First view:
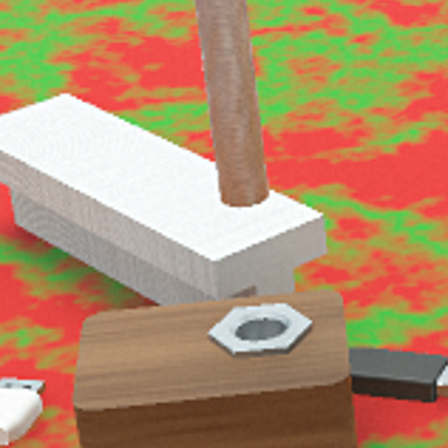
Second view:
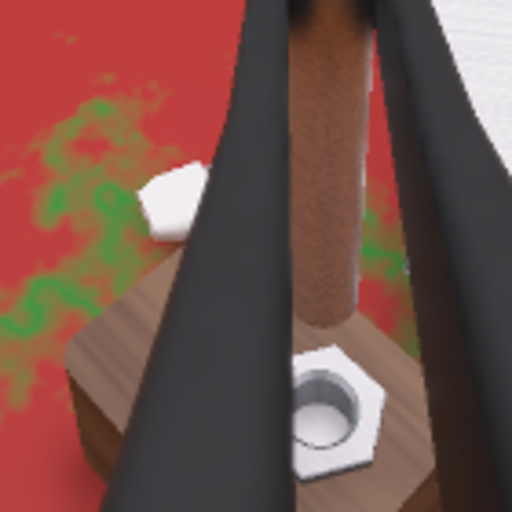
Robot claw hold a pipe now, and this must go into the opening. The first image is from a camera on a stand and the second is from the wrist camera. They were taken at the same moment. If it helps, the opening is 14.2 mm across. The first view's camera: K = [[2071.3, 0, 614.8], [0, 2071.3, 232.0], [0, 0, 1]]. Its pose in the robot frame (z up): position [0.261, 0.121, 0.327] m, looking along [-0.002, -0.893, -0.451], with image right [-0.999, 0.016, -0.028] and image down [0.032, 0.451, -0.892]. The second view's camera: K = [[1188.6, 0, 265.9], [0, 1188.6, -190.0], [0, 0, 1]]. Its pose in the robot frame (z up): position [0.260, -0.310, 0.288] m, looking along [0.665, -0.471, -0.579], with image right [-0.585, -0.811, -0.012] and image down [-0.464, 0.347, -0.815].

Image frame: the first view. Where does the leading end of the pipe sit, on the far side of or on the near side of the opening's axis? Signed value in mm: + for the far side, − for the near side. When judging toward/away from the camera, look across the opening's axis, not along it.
0.0
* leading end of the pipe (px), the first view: (244,197)
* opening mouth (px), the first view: (260,326)
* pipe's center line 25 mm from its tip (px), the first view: (234,113)
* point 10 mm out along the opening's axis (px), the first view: (256,295)
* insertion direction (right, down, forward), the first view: [0.03, 0.89, 0.45]
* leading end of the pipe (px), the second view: (322,295)
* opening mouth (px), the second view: (319,408)
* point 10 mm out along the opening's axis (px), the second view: (320,382)
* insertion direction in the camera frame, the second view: [0.01, 0.82, 0.58]
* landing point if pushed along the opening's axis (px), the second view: (319,407)
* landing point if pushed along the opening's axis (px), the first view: (260,326)
